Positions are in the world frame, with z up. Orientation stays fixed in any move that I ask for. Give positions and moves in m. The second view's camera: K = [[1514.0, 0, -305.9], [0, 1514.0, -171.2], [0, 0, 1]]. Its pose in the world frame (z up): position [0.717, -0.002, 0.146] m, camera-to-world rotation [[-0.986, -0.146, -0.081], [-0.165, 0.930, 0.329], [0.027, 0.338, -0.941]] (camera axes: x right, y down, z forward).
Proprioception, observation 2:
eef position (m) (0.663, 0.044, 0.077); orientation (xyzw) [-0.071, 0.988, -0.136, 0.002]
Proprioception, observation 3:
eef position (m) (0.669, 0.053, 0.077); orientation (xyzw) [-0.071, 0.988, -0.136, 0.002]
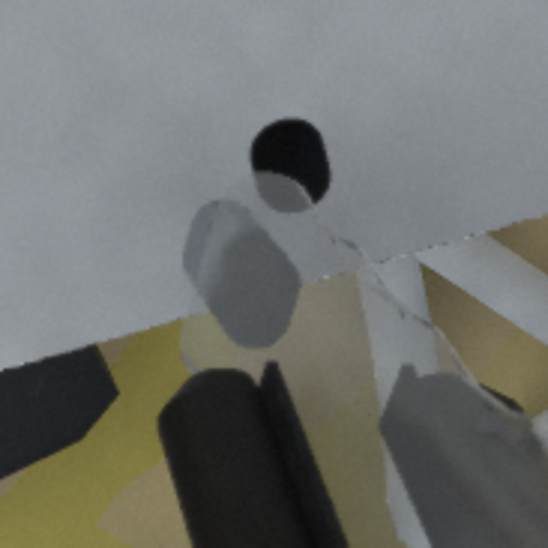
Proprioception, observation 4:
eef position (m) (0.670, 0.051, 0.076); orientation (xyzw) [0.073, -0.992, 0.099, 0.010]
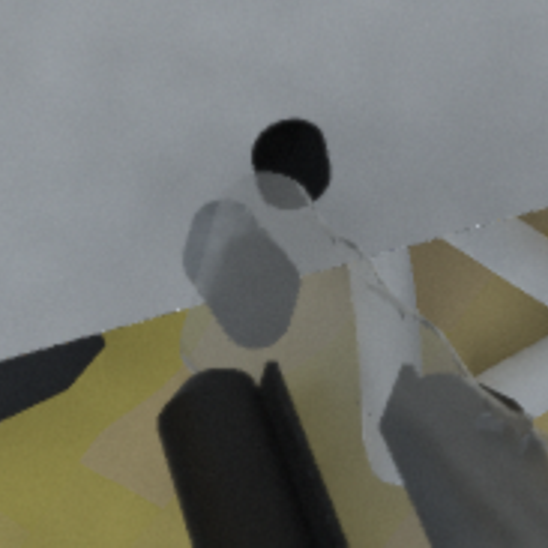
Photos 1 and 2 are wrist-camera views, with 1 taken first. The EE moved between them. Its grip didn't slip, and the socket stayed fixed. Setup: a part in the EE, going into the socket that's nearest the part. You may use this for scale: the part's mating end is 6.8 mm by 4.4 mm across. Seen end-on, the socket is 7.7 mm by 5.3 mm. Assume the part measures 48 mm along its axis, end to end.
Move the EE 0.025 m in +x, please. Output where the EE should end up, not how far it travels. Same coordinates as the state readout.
(0.695, 0.051, 0.076)

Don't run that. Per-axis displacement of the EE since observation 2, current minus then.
(0.007, 0.007, -0.001)

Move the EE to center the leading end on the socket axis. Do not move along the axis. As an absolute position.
(0.665, 0.046, 0.076)
